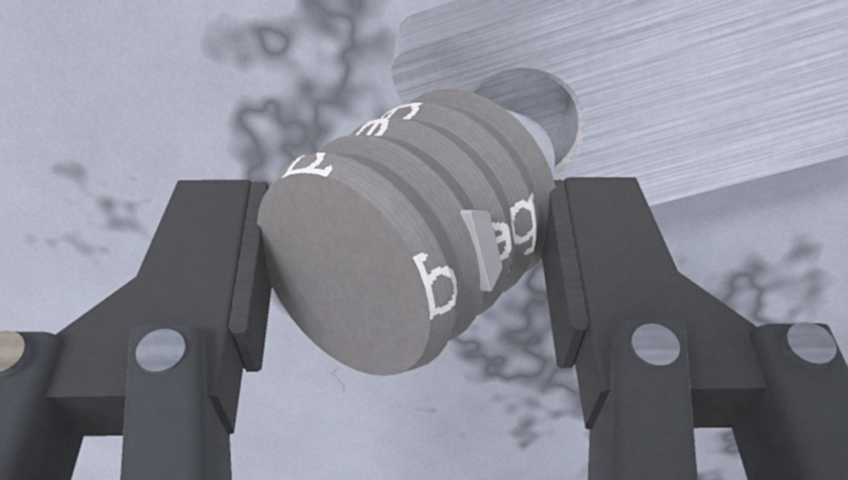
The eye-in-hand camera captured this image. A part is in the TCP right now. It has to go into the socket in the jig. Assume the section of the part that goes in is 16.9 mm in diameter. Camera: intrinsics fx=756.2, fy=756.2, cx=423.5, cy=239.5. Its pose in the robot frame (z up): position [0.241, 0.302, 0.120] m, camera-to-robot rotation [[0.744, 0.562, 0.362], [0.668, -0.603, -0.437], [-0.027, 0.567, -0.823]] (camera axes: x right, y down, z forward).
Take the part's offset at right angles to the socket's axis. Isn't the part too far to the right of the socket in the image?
No
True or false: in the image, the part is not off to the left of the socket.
False
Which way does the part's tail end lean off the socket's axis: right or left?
Left
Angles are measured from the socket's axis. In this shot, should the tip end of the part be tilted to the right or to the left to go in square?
It should be tilted to the left.
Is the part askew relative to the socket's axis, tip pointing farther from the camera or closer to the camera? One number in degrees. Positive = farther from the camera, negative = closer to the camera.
10.3
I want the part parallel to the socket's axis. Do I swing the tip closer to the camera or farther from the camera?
Closer
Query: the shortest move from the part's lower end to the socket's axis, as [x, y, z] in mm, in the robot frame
[2.1, -0.7, 0.0]
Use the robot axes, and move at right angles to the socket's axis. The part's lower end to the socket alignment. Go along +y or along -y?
-y
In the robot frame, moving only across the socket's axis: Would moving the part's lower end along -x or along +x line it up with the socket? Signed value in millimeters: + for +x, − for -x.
2.1
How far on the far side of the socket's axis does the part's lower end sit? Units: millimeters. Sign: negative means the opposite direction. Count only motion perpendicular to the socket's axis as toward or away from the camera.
-2.1
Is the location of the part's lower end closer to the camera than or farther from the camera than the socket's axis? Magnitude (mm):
Closer, 2.1 mm
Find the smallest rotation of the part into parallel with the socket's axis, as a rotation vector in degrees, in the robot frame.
[-22, 27, 0]
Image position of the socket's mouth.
[518, 130]
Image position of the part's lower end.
[518, 152]
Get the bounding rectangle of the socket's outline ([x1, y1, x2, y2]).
[459, 73, 579, 182]
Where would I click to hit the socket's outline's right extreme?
[579, 119]
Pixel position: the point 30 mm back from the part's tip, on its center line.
[384, 246]
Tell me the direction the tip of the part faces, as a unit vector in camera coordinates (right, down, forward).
[0.59, -0.43, 0.68]
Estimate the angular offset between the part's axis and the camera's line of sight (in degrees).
37.5°
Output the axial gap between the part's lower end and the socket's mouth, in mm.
10.8 mm
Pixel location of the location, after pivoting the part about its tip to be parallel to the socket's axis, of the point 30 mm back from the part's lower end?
[539, 283]
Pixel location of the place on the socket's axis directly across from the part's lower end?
[524, 164]
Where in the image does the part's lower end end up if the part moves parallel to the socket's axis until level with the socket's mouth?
[512, 118]
